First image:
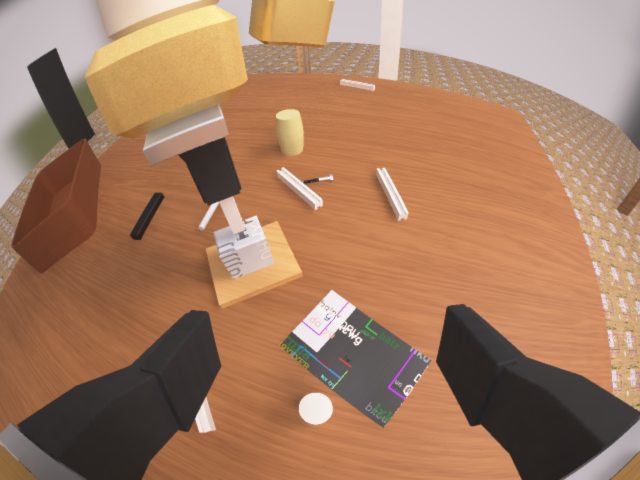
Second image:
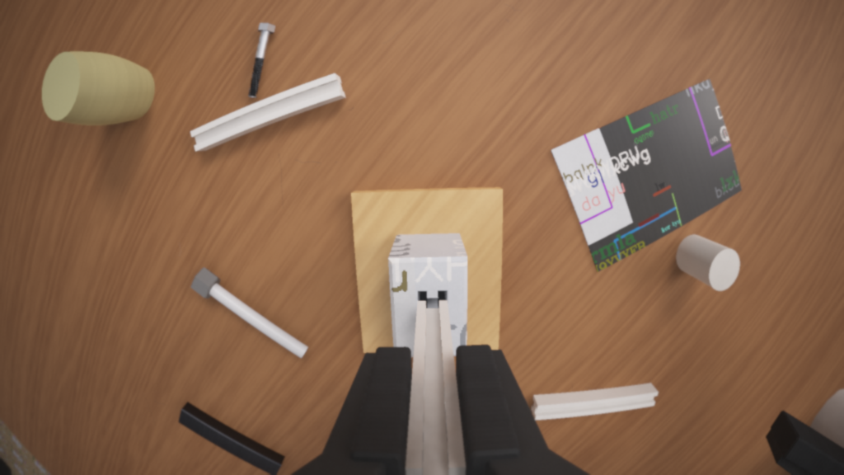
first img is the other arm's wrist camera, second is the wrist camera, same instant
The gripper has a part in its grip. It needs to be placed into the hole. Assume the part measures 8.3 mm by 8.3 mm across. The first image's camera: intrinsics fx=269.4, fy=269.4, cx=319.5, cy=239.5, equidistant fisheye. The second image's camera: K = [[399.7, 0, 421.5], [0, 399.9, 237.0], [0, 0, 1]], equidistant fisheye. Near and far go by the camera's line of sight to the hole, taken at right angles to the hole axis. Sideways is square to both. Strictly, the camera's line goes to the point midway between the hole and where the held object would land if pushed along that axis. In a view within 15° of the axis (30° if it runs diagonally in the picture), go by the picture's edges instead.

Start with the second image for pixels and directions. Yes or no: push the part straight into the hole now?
Yes. It's lined up and straight, so guide it straight in.
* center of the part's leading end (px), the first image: [238, 227]
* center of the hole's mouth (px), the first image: [241, 234]
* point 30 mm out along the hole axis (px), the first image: [227, 203]
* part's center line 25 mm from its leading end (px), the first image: [227, 200]
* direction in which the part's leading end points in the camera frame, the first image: [0.05, 0.60, 0.80]
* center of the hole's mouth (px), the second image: [432, 304]
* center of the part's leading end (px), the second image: [432, 314]
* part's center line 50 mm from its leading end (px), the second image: [435, 431]
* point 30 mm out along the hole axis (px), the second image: [433, 354]
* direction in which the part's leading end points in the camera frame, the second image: [0.02, -0.23, 0.97]
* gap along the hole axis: 7 mm
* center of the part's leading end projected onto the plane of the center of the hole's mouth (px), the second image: [432, 304]
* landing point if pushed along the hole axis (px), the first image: [241, 234]

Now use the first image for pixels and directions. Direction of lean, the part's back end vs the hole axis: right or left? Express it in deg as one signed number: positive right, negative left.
0
